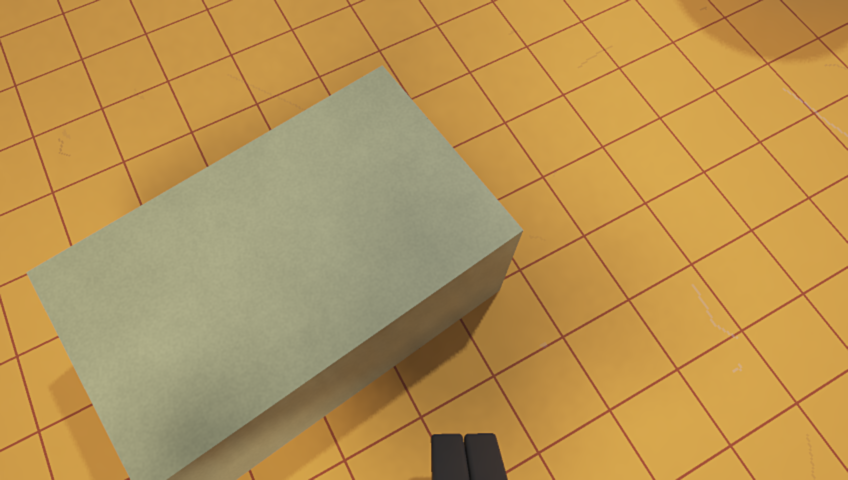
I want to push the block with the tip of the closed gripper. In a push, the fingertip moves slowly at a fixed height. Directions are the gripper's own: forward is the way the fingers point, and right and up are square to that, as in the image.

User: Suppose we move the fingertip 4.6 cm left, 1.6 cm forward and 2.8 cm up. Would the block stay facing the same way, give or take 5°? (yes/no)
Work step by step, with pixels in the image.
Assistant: The push goes from (463, 448) to (289, 324).
In the image, it goes mostly left.
The center of mass is at (298, 282). Projected to the push's height, it's at (300, 286).
The push's line passes below the center of mass.
Pushing left, below the center of mass, turns it clockwise.
Answer: no
